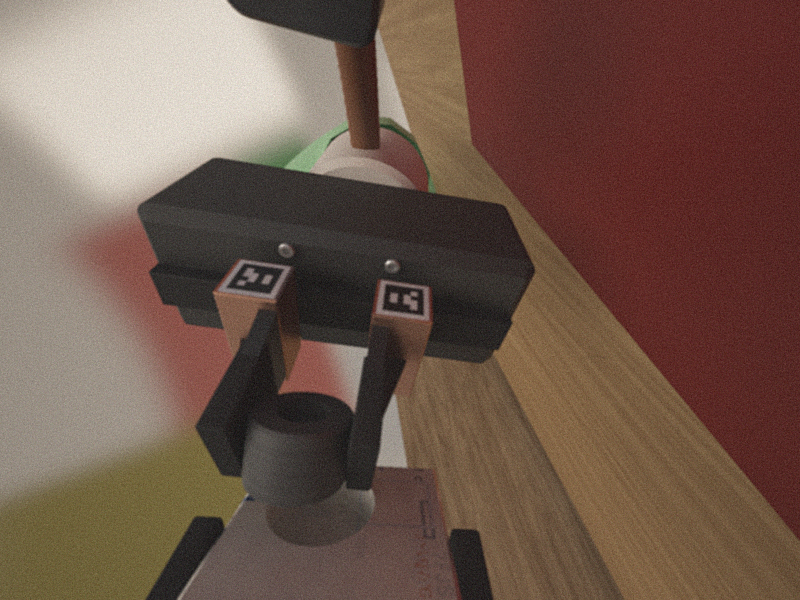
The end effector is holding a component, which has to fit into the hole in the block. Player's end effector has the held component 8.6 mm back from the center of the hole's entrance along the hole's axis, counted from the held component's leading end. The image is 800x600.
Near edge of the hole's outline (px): (323, 545)
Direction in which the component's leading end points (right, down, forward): [-0.14, 0.99, 0.09]
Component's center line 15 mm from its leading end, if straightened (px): (299, 413)
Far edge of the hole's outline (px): (322, 469)
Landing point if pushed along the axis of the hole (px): (295, 502)
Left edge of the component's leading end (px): (243, 472)
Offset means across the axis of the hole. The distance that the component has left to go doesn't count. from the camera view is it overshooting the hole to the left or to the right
to the left
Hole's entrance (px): (322, 501)
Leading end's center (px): (297, 470)
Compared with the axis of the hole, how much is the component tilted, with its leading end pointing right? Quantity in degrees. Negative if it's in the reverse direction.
-4
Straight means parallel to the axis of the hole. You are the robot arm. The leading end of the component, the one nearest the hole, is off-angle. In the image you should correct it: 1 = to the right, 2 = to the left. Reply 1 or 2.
1
